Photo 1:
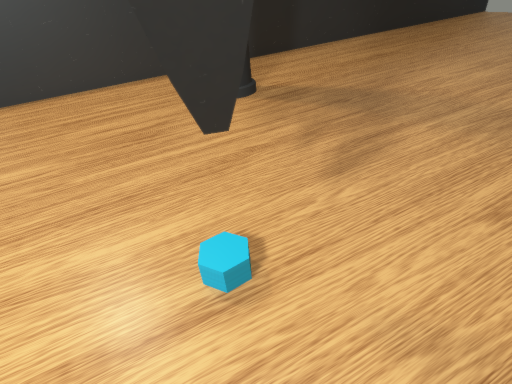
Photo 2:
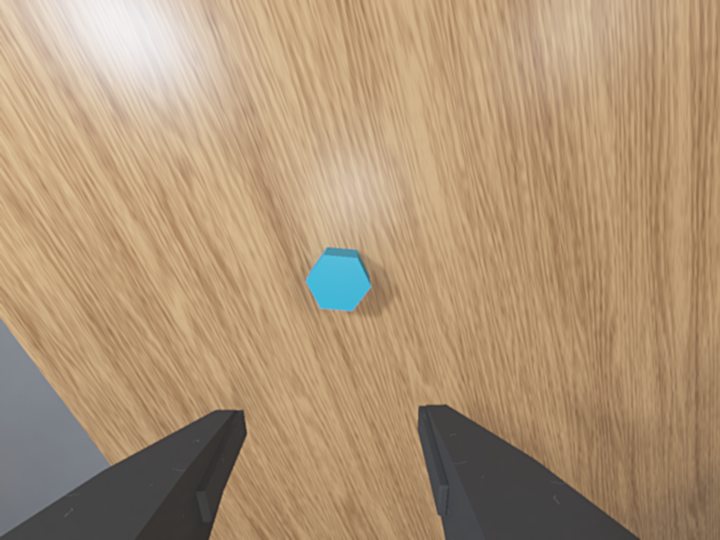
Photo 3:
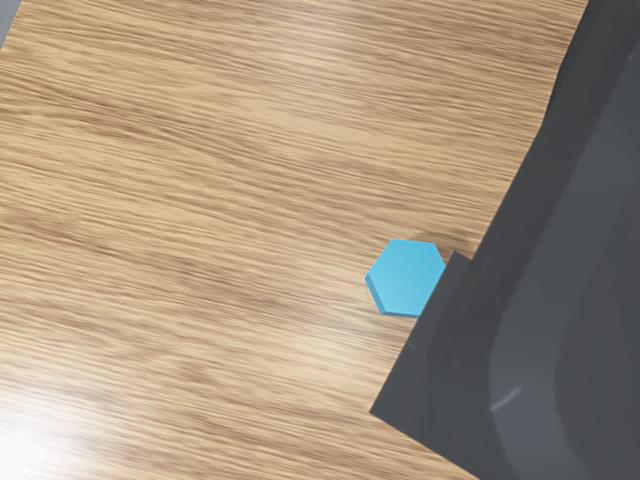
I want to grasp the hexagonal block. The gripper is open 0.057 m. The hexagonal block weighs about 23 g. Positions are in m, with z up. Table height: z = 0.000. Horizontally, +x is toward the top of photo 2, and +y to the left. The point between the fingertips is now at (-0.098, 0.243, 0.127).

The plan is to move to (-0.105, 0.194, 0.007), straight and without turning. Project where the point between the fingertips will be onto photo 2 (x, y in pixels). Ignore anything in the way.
(413, 298)

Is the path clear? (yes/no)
no
